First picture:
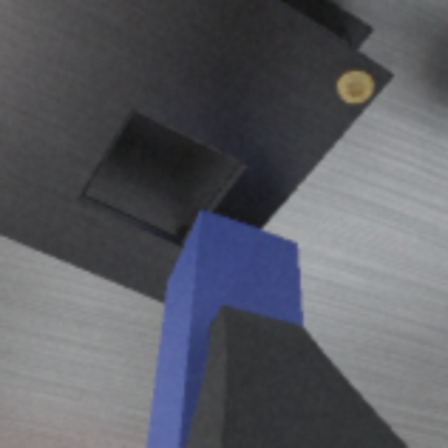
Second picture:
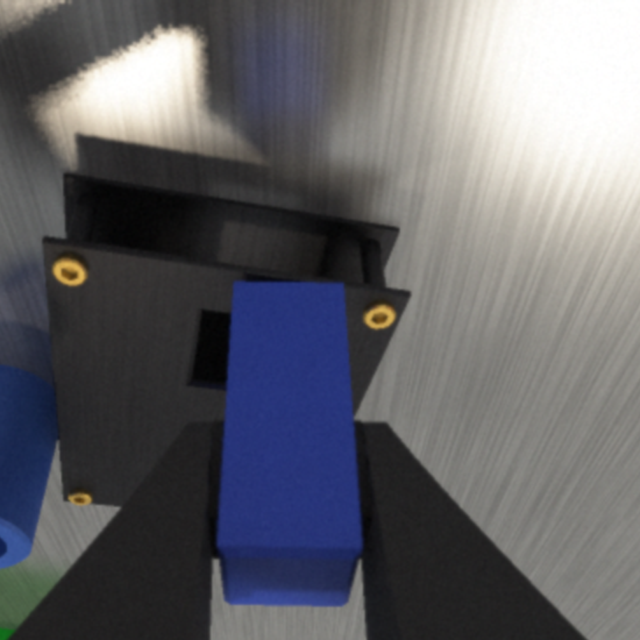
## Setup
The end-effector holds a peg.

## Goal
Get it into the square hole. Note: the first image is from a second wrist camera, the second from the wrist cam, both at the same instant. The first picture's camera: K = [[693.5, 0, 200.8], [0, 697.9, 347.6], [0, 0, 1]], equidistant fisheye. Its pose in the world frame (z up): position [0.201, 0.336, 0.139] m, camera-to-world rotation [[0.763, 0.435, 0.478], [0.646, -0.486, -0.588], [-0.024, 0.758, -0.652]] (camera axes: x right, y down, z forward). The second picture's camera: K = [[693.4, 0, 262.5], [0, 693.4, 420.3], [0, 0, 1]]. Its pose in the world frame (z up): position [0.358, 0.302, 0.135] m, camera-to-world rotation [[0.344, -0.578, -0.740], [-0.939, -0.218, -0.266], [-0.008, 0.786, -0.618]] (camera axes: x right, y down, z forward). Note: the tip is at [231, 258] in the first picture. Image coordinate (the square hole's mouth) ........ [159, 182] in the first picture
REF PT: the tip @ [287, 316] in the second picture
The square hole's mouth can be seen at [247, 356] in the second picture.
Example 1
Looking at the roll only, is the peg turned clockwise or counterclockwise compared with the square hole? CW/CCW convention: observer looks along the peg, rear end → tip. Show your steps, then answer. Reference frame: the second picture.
Across its tip, its midline runs from [241, 316] to [332, 317]
Matched to the square hole, that would run from [242, 310] to [331, 323]
So it's rolled about 10° counterclockwise
=> counterclockwise
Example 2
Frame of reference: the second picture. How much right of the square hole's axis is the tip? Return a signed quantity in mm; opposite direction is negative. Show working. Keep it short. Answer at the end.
Tip at [287, 316], square hole at [247, 356]
Gap along the axis ≈ 6.6 mm
Pushed straight in, it lands at [286, 294]
Its miss has a component of 38.9 px right
Scale that way ≈ 4.52 px/mm
Offset = 38.9 / 4.52 = 8.6 mm
=> 8.6
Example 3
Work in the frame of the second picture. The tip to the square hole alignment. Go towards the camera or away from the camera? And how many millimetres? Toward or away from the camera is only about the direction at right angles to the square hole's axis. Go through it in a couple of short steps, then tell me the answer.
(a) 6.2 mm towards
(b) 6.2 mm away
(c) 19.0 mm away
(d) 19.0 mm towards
The second picture: tip at [287, 316], square hole at [247, 356]
The first picture: tip at [231, 258], square hole at [159, 182]
Let g be the gap along the axis, d the offset away from the second picture's camera, and s the offset to the right in the second picture
s ≈ 8.6 mm
In the second picture it looks -8.4 mm out along the axis: 0.73 g + 0.69 d - 0.03 s = -8.4
In the first picture it looks 16.7 mm across the axis (right is positive): -0.98 d - 0.22 s = 16.7
Solving: g = 6.8 mm, d = -19.0 mm
=> c
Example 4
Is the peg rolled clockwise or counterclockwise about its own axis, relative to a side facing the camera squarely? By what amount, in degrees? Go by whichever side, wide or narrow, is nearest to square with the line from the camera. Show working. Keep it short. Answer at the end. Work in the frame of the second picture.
Across its tip, its midline runs from [241, 316] to [332, 317]
Square to the camera, that would run from [241, 317] to [332, 316]
So it's rolled about 2° clockwise
=> 2° clockwise
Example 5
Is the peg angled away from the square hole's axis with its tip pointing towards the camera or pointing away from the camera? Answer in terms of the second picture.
towards
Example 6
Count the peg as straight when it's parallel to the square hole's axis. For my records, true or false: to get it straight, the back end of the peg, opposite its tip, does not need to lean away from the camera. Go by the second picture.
True
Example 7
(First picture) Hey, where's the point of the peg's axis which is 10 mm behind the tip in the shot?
[229, 291]
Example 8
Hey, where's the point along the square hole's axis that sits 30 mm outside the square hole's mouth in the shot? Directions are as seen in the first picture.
[148, 285]
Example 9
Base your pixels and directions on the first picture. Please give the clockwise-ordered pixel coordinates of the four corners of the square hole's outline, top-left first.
[134, 113], [241, 166], [182, 243], [82, 199]
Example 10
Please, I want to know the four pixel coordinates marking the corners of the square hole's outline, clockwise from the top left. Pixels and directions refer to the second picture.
[201, 312], [309, 327], [286, 396], [190, 383]
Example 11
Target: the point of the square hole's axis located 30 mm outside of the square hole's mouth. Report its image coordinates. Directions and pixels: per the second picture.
[244, 463]
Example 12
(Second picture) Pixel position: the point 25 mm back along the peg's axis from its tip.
[287, 415]
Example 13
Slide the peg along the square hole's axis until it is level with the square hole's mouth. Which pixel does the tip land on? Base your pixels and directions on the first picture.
[230, 238]
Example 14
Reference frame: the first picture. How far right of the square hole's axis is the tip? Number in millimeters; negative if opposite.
15.5
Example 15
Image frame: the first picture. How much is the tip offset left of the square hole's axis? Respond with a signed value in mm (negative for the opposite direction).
-15.5
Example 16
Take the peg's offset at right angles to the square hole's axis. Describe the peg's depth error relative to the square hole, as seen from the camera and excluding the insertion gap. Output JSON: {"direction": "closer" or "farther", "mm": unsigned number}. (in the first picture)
{"direction": "farther", "mm": 14.0}
